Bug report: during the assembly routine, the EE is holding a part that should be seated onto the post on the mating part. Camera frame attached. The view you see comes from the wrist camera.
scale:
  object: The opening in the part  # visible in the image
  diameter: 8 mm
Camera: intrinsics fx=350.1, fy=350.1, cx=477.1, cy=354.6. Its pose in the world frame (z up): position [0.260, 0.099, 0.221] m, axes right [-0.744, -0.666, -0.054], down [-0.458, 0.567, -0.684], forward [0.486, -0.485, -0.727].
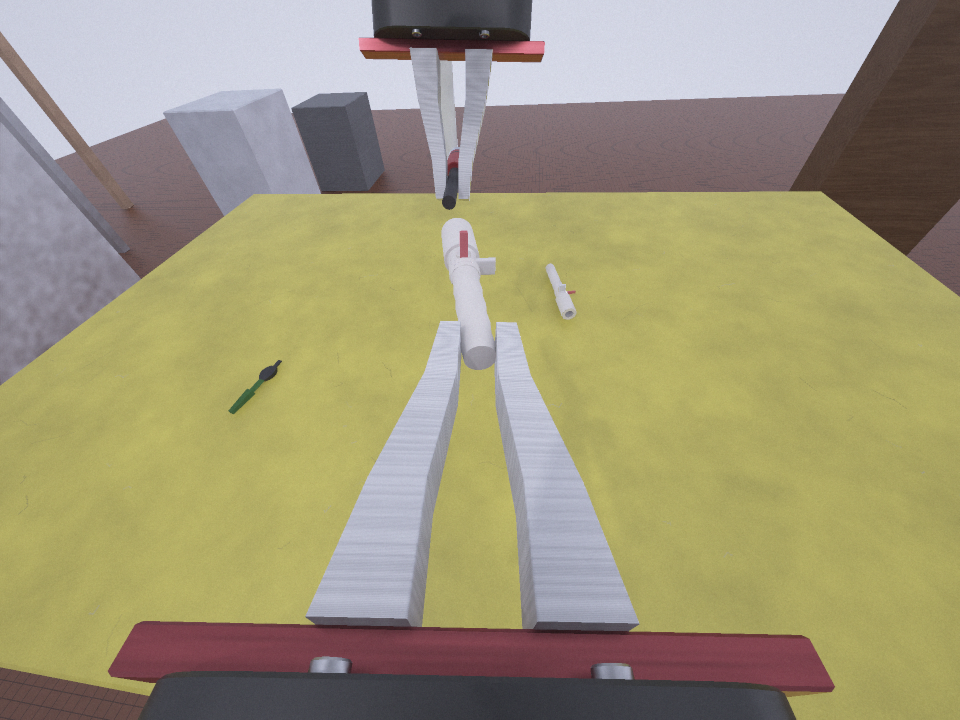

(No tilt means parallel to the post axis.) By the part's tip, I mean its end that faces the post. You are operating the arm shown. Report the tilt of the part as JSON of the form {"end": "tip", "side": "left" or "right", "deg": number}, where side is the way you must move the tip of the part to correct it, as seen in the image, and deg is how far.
{"end": "tip", "side": "right", "deg": 8}
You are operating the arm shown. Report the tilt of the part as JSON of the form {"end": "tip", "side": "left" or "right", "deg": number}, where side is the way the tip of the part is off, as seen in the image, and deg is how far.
{"end": "tip", "side": "left", "deg": 8}
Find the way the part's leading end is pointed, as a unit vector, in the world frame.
[0.75, -0.66, -0.05]
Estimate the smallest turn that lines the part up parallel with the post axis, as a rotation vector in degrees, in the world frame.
[0, 1, -8]
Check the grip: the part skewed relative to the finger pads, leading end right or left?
Left
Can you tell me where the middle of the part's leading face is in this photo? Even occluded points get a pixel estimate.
(457, 233)
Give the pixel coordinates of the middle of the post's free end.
(448, 202)
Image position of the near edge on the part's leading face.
(459, 217)
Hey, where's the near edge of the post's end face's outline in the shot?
(450, 195)
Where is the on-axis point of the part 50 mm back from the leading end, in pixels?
(468, 295)
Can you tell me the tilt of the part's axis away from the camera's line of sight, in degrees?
24°
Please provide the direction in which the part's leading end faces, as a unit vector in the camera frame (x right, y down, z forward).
[-0.12, -0.68, 0.72]
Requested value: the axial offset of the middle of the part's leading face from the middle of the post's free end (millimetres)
37 mm
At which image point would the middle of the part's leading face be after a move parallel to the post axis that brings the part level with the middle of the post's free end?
(461, 203)
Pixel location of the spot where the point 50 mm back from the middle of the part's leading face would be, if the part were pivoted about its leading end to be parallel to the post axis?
(448, 294)
